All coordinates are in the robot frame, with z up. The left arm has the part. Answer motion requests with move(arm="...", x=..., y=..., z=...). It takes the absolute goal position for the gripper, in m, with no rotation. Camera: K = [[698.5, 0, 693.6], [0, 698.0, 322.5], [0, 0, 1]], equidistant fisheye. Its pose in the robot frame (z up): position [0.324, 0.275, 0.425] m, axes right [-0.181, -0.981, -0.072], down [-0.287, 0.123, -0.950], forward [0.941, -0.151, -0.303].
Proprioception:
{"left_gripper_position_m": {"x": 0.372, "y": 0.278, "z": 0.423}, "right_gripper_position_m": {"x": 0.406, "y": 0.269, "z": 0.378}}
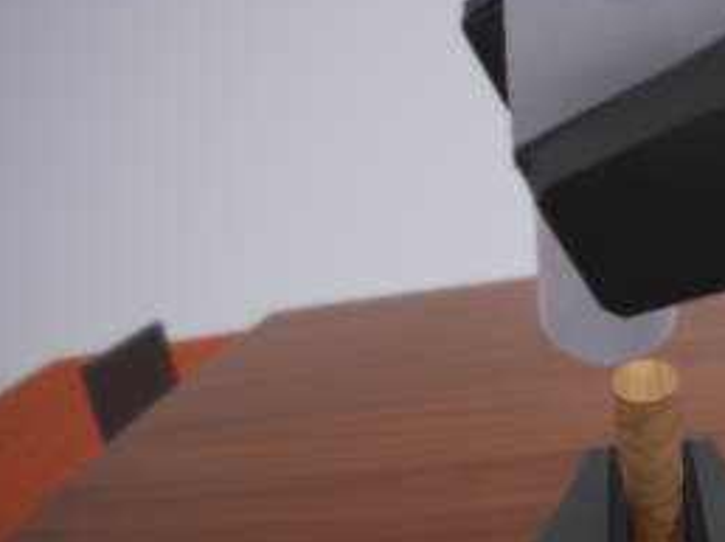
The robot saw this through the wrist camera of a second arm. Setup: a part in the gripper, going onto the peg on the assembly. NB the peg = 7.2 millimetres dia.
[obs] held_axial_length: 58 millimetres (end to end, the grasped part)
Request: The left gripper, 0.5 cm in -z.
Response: move(arm="left", x=0.372, y=0.278, z=0.418)

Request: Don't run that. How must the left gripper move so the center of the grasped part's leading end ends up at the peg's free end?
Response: move(arm="left", x=0.382, y=0.275, z=0.412)
